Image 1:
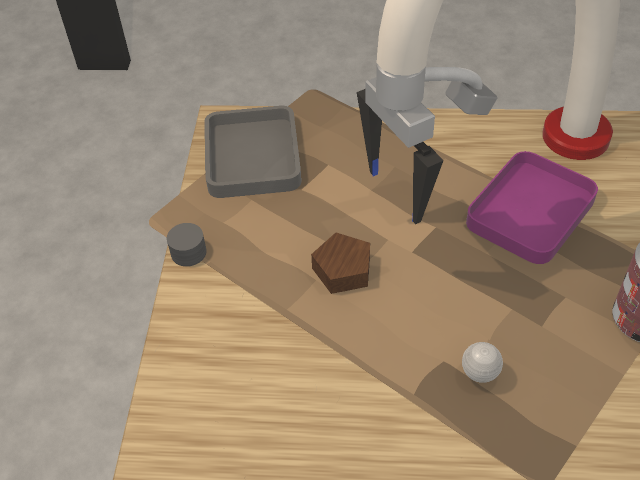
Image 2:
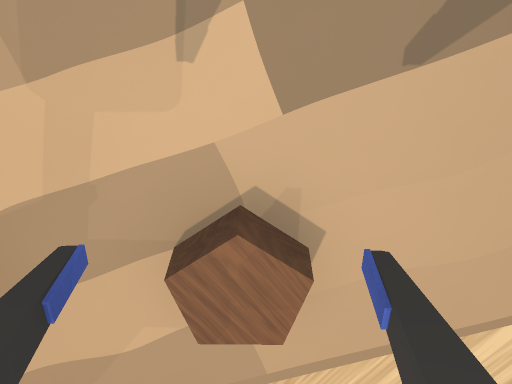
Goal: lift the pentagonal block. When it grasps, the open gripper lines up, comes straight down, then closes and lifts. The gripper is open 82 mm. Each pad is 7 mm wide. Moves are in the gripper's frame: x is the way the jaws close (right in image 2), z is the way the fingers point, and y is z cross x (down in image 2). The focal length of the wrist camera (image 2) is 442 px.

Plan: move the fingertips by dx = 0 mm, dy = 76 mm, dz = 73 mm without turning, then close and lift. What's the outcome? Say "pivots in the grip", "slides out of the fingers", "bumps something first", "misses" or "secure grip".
secure grip

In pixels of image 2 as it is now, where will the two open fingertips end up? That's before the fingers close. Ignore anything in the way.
(160, 291) and (316, 293)

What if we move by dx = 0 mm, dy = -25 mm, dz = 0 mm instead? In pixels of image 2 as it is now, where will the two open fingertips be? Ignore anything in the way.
(71, 179) and (373, 184)

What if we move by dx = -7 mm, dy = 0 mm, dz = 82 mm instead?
(134, 148) and (311, 150)
